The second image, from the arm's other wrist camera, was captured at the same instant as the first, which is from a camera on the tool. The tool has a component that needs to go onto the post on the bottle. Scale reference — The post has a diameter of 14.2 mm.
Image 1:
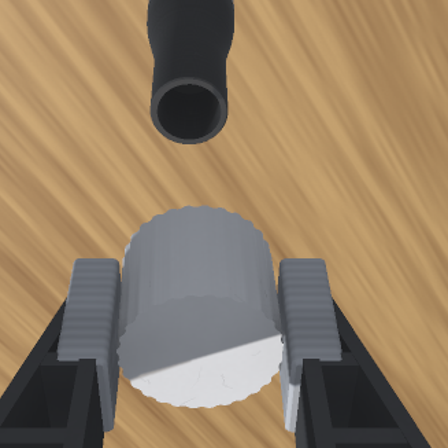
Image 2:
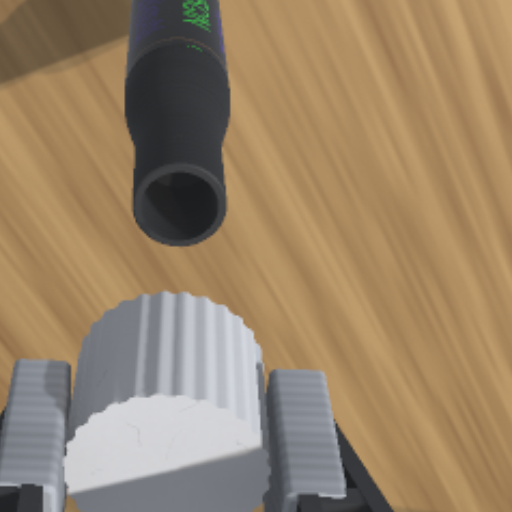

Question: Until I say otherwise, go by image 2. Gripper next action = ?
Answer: Move the component 1.5 mm to the right and 1.3 mm away from the viewer. Then guide it straight on.
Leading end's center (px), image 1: (197, 264)
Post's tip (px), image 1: (189, 112)
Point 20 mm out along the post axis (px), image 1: (187, 177)
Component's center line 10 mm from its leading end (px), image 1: (199, 313)
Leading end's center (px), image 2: (170, 367)
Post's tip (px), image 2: (179, 207)
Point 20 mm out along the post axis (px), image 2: (181, 282)
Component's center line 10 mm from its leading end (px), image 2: (168, 425)
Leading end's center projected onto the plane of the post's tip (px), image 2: (169, 199)
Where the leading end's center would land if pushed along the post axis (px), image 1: (197, 118)
